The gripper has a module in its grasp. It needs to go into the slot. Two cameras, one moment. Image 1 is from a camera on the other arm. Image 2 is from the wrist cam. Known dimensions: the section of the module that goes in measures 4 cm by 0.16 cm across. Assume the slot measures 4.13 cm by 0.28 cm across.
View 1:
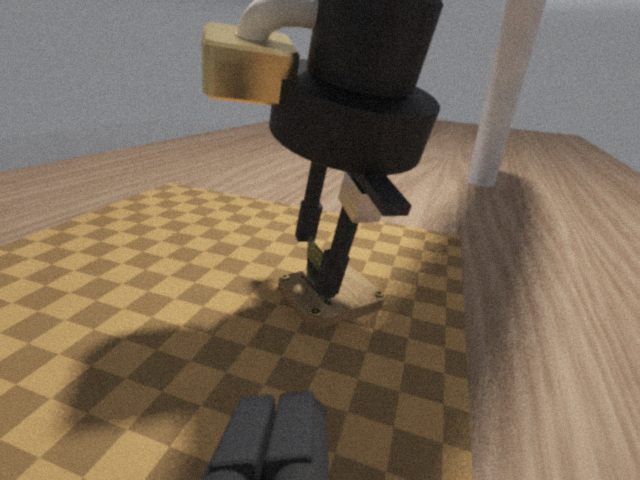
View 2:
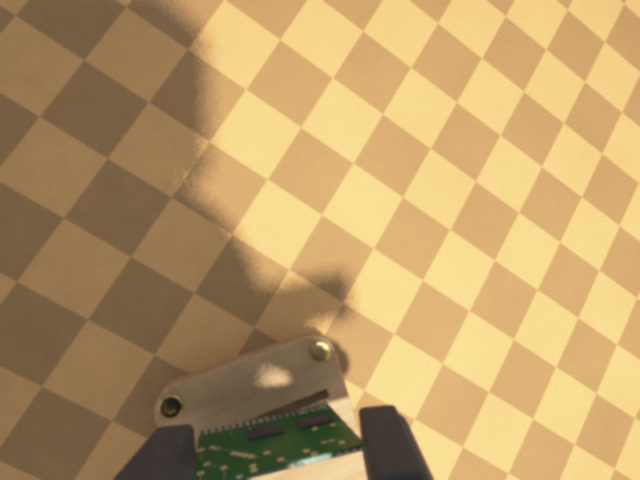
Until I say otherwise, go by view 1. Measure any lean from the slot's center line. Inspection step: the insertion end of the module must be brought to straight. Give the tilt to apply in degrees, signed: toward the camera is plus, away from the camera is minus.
-2°
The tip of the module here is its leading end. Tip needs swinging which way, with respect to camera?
Away from the camera.
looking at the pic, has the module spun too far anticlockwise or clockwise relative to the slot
clockwise
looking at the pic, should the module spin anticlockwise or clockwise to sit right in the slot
anticlockwise
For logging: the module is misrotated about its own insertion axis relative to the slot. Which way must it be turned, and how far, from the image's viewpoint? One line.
counterclockwise 11 degrees
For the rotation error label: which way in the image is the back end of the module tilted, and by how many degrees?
Left, 2°
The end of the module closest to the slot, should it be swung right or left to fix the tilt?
It should be swung left.
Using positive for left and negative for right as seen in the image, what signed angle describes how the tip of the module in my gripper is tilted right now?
-2°
